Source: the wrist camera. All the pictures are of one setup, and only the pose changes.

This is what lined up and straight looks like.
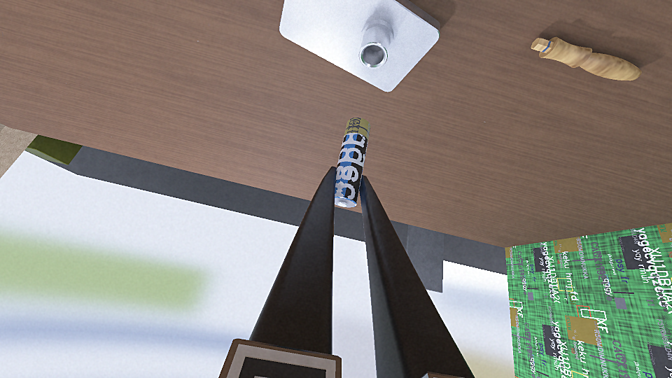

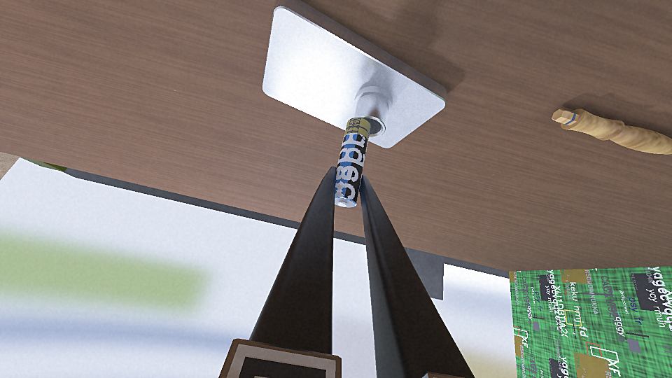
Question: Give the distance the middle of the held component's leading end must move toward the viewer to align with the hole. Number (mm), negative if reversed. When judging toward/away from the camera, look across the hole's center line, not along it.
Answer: -1.2
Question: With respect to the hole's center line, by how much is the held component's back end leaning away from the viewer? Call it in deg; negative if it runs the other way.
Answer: 0
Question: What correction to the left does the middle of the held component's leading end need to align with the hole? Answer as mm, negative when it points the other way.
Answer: -6.1
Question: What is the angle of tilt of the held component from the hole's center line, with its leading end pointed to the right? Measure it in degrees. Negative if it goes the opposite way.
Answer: 0
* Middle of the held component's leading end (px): (358, 125)

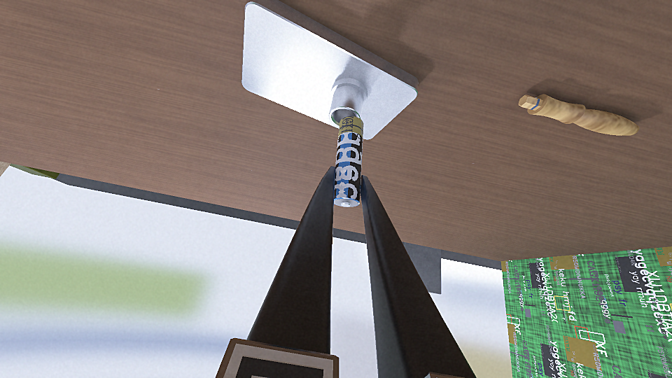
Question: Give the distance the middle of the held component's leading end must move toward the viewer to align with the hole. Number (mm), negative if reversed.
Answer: -4.5
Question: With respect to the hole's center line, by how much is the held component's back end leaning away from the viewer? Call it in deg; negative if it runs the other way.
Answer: 0
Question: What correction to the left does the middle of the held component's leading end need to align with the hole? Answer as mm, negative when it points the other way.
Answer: 4.8
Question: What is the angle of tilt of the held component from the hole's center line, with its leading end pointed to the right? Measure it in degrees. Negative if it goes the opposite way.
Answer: -5
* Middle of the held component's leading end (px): (351, 123)

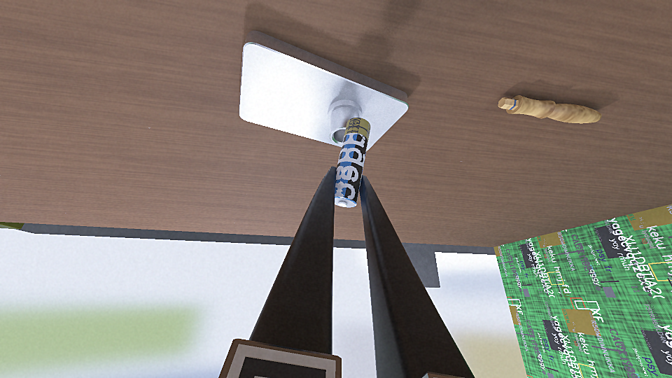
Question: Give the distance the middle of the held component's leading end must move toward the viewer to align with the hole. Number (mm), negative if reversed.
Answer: -14.3
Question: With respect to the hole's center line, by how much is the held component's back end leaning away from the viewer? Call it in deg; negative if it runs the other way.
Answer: 1
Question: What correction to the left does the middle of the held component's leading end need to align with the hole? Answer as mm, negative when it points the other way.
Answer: 8.9
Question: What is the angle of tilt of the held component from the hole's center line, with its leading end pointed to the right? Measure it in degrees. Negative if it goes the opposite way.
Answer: 11
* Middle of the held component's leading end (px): (358, 125)

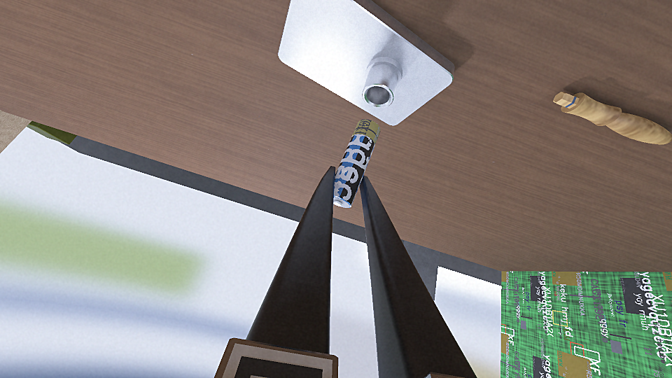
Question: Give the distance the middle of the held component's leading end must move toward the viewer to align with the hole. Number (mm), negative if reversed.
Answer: 0.1
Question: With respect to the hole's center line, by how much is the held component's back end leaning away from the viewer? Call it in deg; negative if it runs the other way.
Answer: 1
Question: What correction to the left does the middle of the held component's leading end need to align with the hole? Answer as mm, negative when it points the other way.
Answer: 0.0
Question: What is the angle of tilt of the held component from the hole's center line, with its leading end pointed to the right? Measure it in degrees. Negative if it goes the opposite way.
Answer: 6
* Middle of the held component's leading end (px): (369, 127)

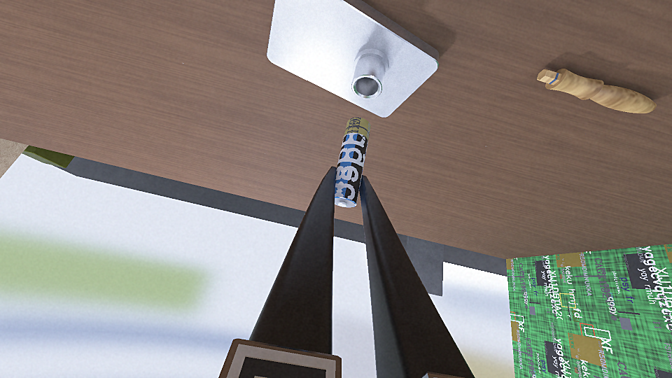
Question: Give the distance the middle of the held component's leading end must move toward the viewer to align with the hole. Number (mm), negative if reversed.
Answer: 0.0
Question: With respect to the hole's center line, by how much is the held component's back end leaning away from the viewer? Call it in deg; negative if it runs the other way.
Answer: 0
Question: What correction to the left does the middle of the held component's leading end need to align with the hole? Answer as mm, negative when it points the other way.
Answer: 0.0
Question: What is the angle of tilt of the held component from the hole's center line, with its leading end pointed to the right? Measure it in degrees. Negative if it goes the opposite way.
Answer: 0
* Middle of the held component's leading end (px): (358, 125)

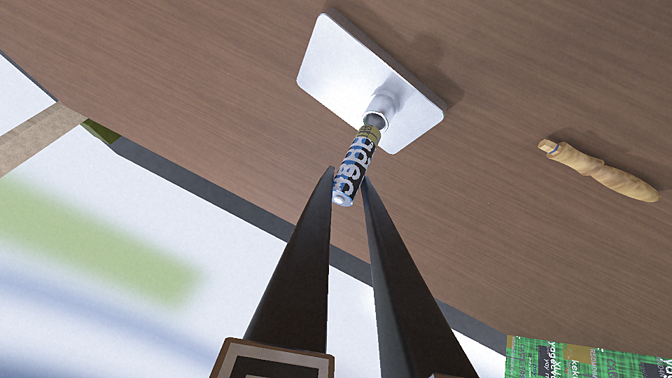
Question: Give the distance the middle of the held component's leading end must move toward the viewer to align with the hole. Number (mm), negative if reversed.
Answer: -11.8
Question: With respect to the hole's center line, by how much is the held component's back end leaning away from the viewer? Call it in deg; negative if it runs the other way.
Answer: -2
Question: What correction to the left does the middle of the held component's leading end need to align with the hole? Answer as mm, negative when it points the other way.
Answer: 0.6
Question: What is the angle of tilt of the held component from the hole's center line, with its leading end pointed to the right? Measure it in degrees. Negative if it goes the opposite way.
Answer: -2
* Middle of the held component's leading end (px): (369, 133)

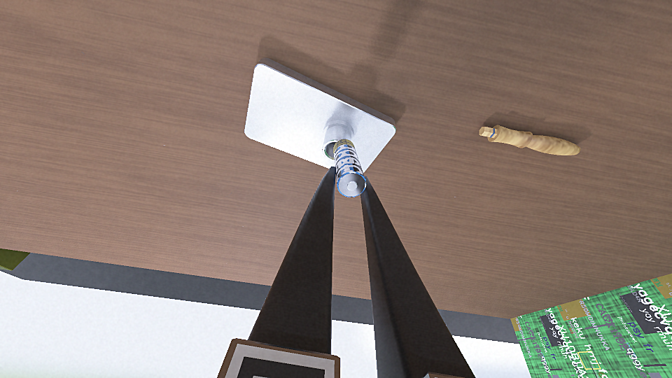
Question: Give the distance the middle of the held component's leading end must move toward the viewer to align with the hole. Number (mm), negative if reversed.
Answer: -7.6
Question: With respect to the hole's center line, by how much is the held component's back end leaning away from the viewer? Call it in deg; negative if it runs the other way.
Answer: -20
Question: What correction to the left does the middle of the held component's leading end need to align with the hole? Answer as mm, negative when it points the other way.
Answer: 5.2
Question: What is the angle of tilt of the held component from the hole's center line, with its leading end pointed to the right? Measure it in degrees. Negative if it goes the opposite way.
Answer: -6
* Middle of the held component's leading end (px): (344, 149)
